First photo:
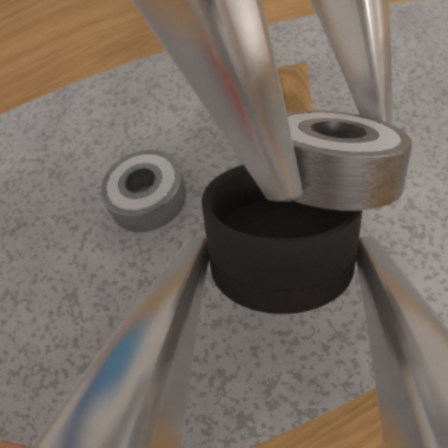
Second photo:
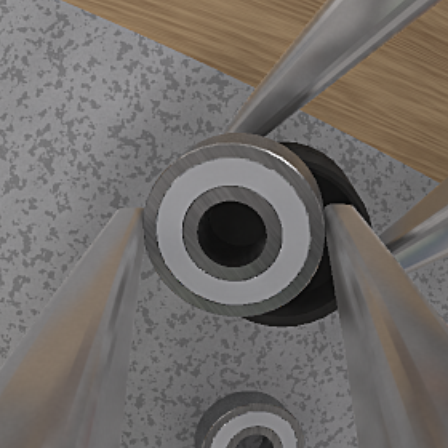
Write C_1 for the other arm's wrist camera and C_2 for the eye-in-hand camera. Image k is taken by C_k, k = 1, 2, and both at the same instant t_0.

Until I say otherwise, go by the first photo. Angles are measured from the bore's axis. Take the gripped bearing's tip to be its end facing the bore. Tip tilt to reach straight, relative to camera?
4.2° away from the camera.
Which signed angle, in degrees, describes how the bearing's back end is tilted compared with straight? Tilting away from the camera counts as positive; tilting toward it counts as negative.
+4.2°
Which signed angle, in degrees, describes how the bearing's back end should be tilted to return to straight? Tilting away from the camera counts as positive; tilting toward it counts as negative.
-4.2°
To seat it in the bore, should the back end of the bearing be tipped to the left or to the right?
left
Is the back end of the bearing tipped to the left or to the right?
right
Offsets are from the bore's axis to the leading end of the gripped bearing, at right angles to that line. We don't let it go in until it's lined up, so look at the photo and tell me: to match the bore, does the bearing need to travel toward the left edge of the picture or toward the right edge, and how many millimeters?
Toward the left edge, 13 mm
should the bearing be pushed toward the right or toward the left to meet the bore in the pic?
toward the left
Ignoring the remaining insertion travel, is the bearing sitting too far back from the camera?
Yes.
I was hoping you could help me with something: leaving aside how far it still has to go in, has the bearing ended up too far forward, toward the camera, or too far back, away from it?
back
